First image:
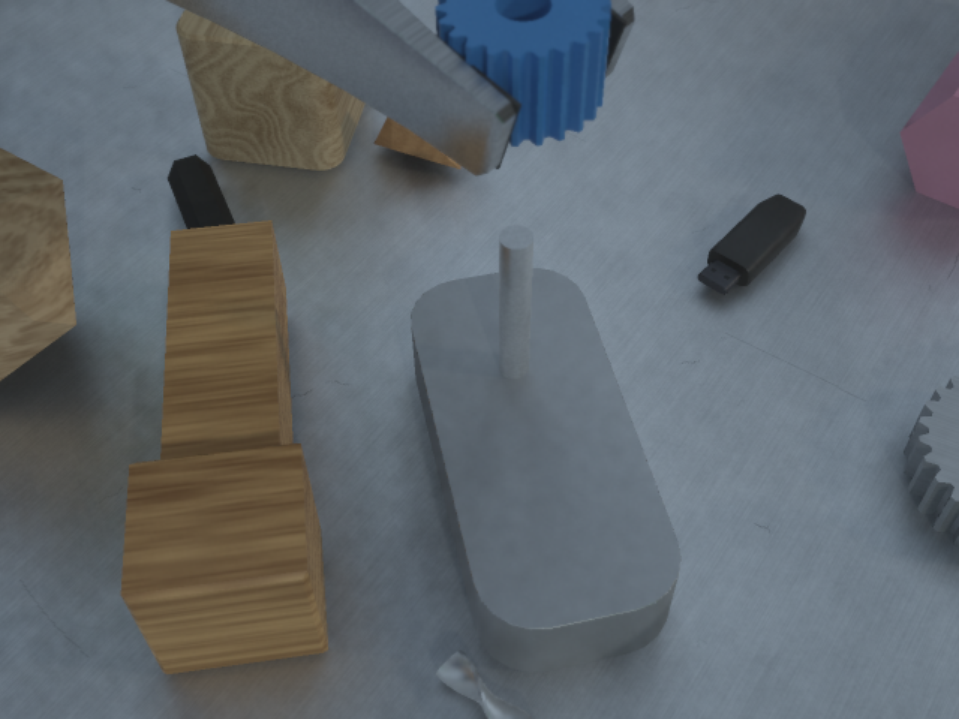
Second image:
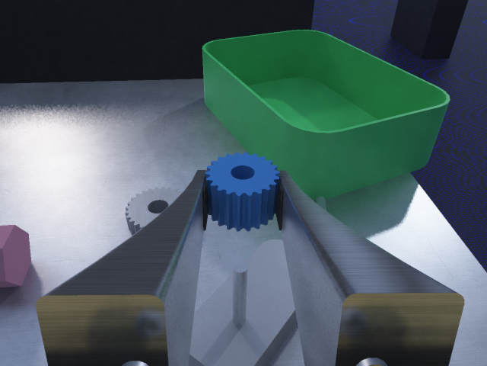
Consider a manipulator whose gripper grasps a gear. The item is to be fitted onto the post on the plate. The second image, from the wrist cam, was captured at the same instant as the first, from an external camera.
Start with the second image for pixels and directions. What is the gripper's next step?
It's lined up and straight, so push it straight on.
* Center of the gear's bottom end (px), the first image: x=521, y=93
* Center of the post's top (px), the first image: x=516, y=237
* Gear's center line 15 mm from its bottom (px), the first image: x=523, y=10
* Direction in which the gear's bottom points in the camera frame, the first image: [0.01, 0.64, 0.77]
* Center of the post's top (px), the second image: x=240, y=266
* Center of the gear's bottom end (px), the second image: x=242, y=207
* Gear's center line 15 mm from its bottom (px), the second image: x=242, y=174
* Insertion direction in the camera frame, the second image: [-0.02, 0.80, 0.59]
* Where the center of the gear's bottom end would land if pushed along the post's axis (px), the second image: x=240, y=265
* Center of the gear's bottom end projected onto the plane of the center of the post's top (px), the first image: x=518, y=239
